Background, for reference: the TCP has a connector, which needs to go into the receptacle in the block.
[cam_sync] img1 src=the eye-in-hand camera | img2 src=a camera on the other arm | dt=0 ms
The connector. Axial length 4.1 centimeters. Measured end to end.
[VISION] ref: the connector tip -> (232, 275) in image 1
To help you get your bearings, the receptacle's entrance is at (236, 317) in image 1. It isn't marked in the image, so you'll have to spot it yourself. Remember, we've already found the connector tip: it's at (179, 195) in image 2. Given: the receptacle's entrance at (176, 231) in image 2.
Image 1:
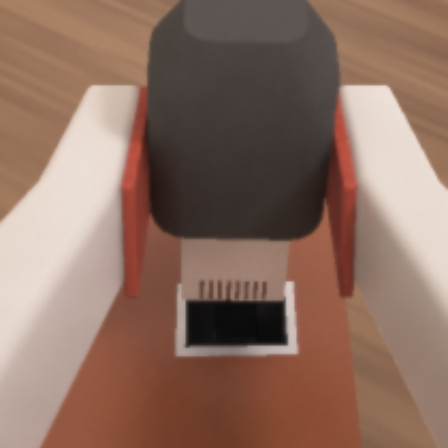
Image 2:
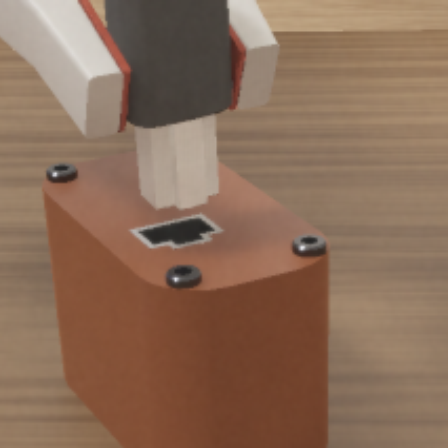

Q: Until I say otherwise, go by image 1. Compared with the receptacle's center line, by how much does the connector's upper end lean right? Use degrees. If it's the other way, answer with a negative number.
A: 2
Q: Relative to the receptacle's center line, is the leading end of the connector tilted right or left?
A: Left
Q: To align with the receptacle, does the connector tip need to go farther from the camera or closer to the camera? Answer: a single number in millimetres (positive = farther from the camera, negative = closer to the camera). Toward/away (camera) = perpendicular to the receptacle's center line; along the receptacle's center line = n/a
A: -1
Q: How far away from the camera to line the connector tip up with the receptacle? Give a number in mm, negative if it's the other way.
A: -1
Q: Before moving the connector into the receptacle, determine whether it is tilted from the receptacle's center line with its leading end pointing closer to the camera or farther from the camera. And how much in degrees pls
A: 3° closer
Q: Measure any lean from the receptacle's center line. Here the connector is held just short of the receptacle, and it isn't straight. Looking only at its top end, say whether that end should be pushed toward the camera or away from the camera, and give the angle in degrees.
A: Toward the camera, 3°
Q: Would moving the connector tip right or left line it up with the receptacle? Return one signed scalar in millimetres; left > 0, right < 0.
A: 0
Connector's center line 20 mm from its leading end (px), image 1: (238, 161)
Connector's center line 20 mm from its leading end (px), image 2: (171, 77)
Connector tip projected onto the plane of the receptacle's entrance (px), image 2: (182, 233)
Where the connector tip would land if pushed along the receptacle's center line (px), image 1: (232, 306)
